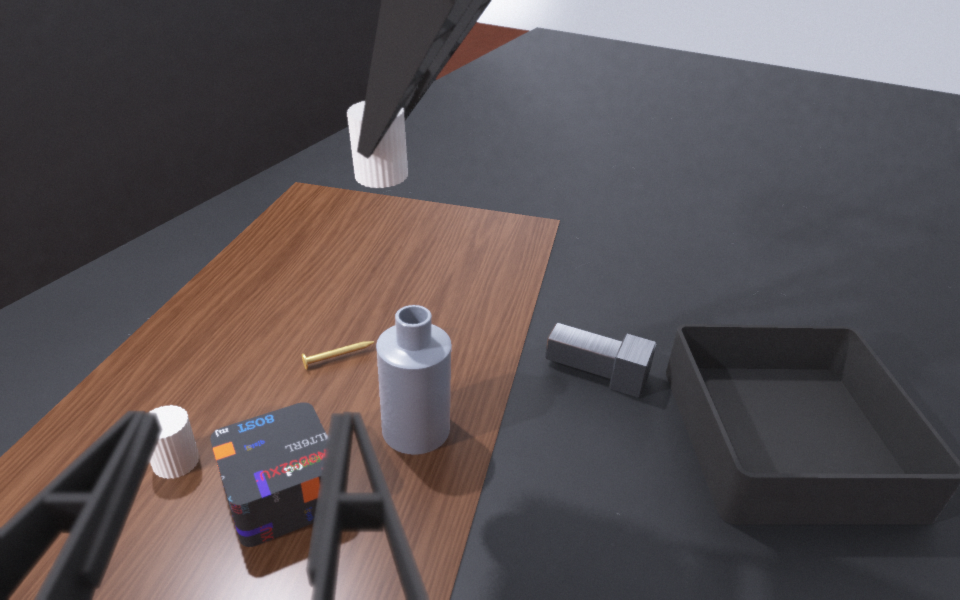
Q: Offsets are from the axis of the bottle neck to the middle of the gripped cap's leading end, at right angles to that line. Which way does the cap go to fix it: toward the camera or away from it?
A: Toward the camera, 5 mm.
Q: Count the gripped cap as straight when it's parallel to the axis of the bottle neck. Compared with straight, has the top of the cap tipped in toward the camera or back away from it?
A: It has tipped 3 degrees in toward the camera.
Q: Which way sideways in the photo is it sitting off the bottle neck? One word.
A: left
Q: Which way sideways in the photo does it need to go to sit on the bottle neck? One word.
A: right
